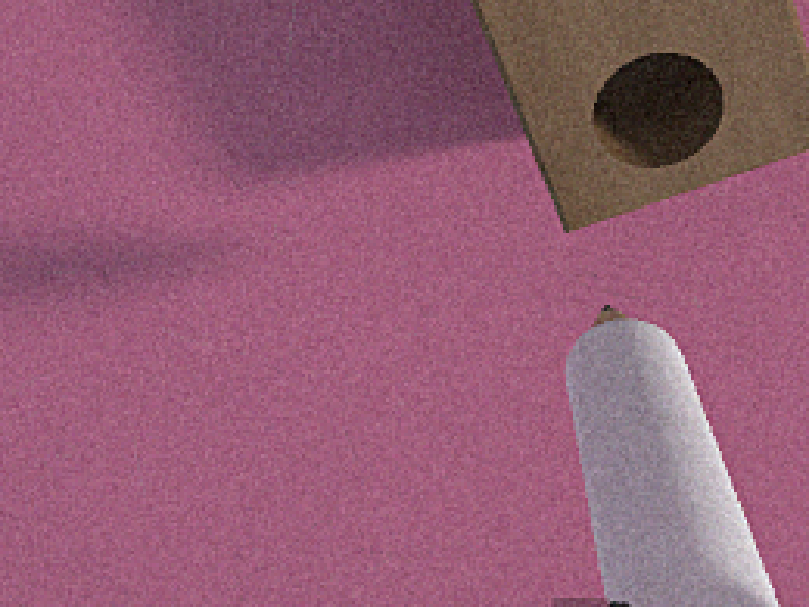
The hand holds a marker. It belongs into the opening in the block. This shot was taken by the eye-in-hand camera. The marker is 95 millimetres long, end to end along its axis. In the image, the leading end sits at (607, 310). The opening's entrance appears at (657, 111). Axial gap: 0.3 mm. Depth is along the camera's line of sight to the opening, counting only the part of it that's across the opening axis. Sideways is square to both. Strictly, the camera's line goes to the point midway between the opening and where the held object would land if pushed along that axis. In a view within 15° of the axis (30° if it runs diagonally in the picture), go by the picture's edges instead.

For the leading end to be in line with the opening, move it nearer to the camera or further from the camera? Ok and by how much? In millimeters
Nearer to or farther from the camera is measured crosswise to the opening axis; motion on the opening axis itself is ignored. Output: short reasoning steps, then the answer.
Leading end at (607, 310), opening at (657, 111)
Gap along the axis ≈ 0.3 mm
Pushed straight in, it lands at (606, 309)
Its miss has a component of 170.8 px further from the camera
Scale that way ≈ 6.19 px/mm
Offset = 170.8 / 6.19 = 27.6 mm
Answer: 27.6 mm nearer
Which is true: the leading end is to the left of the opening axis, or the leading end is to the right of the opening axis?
Left
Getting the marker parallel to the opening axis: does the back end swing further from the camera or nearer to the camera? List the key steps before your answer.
Leading end at (607, 310)
50 mm back along its center line: (661, 503)
If it were straight, that would be at (682, 569)
The difference has a component of 63.2 px nearer to the camera
At about 6.92 px/mm, that's 63.2 / 6.92 = 9.1 mm
Its back end leans asin(9.1 / 50) = 10° that way, so its leading end points further from the camera
Answer: Further
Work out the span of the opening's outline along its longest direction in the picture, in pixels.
134
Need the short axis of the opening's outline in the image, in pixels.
112
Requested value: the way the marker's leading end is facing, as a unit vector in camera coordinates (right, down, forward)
[0.16, -0.34, 0.93]
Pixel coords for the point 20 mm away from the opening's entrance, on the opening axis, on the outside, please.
(692, 183)
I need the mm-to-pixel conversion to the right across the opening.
8.0
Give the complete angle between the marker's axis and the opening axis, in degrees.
11
